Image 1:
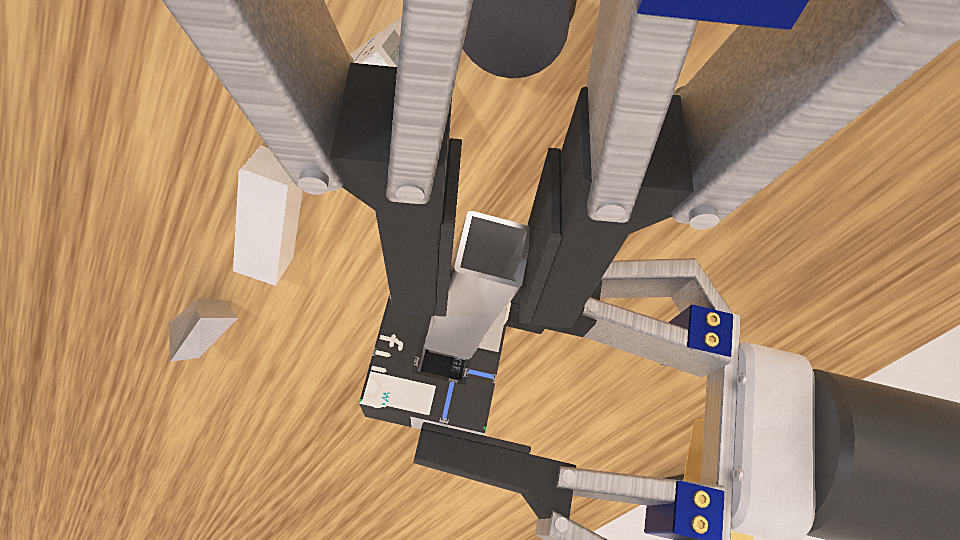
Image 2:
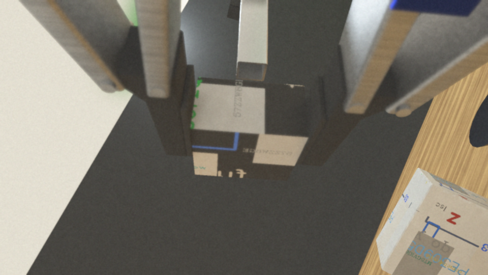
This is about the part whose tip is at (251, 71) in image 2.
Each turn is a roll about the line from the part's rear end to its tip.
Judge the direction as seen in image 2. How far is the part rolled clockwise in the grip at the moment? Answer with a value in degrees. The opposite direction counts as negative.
-8

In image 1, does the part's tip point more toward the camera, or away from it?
Away

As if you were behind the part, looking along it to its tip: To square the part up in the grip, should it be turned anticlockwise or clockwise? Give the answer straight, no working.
Anticlockwise

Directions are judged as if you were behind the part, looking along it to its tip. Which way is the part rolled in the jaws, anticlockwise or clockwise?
Clockwise
